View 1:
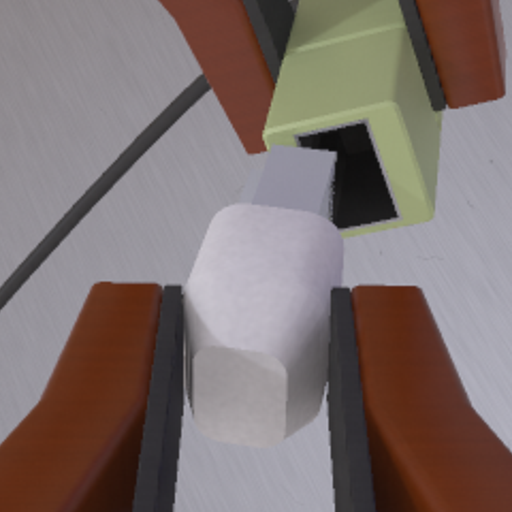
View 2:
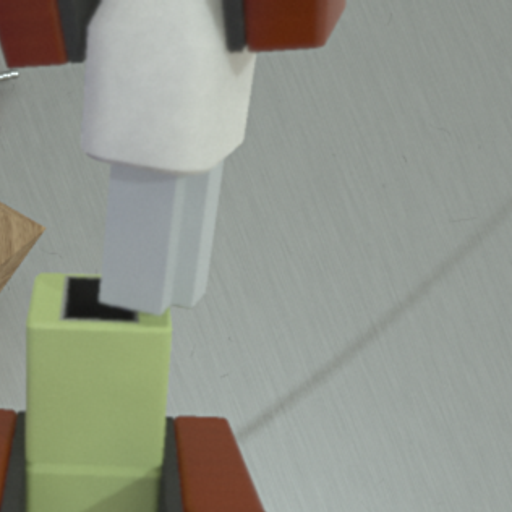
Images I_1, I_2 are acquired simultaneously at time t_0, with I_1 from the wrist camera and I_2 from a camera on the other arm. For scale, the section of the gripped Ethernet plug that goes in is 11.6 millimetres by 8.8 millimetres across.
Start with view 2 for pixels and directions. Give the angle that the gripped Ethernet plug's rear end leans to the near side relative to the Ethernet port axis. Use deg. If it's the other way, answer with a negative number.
1
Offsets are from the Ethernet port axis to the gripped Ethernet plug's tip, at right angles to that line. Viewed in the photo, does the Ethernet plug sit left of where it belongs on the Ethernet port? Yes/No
No
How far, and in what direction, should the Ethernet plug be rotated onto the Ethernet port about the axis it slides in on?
21 degrees counterclockwise
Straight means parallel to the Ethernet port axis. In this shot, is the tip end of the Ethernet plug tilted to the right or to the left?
It's tilted to the left.
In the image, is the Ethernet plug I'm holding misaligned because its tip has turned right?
No
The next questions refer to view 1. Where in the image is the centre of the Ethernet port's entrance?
[349, 177]
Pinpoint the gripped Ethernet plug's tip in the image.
[302, 193]
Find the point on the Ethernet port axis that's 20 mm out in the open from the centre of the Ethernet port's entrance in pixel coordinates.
[328, 297]
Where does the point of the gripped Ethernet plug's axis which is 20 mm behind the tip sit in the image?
[266, 311]
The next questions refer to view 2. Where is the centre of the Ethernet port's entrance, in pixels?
[100, 298]
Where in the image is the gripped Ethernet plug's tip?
[148, 291]
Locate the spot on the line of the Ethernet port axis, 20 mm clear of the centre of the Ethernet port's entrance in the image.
[107, 103]
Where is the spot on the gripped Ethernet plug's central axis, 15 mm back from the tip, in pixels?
[164, 148]
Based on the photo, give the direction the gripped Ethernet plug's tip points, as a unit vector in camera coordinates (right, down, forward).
[-0.07, 0.86, 0.51]
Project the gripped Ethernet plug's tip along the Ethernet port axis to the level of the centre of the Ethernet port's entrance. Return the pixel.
[147, 300]
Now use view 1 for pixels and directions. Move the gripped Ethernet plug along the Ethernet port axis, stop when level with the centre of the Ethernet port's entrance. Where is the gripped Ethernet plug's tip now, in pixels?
[303, 188]
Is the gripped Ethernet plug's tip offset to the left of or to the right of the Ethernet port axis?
left
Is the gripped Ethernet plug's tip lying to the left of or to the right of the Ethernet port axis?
left
